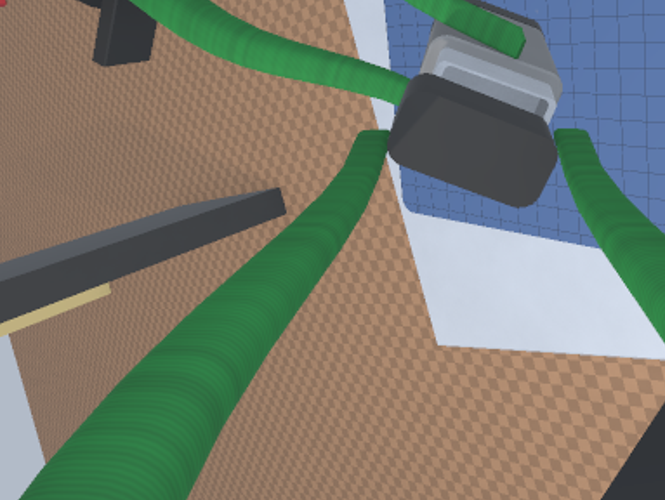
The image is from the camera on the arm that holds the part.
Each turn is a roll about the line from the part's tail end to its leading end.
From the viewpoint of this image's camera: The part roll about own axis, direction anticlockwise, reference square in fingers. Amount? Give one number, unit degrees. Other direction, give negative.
-23
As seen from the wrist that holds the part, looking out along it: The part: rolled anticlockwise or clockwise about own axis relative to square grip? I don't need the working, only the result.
Clockwise
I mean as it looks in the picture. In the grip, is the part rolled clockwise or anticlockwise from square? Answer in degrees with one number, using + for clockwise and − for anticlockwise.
23
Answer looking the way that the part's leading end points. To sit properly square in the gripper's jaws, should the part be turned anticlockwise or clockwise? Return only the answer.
Anticlockwise
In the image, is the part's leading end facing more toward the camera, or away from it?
Away
